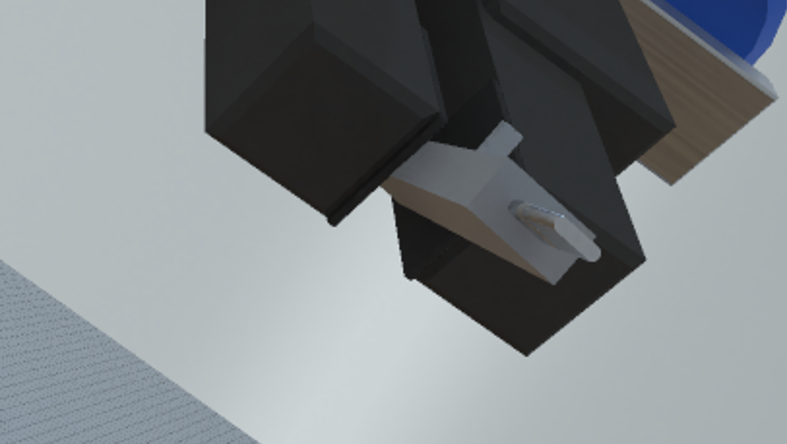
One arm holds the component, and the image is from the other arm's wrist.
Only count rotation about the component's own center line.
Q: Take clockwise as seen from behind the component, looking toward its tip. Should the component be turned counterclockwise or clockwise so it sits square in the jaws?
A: clockwise
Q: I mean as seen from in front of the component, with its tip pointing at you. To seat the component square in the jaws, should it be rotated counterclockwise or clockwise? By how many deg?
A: counterclockwise, 6°
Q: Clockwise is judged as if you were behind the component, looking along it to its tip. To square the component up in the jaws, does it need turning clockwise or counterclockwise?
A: clockwise
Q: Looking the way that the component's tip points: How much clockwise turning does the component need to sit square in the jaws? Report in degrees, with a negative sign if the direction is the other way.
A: +6
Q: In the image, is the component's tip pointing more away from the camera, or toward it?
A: toward
